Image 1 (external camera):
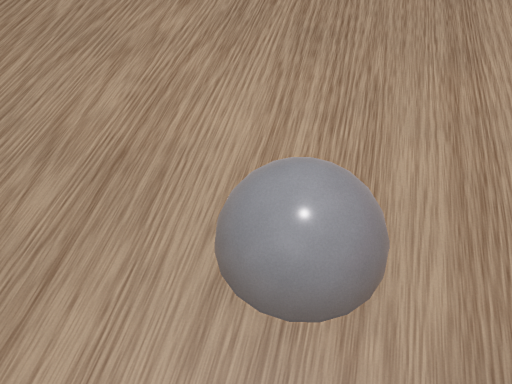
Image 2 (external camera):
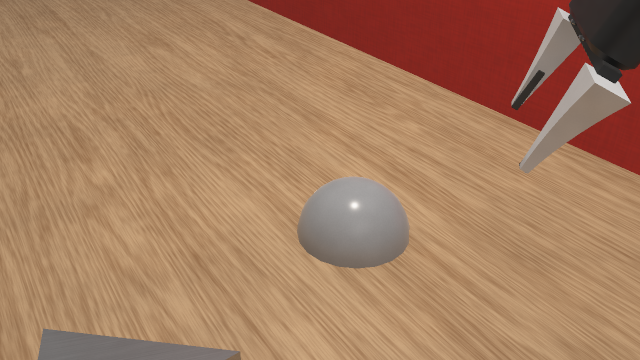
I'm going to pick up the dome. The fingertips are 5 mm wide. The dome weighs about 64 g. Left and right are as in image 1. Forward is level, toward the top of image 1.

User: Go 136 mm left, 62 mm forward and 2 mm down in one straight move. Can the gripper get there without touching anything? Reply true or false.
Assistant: true
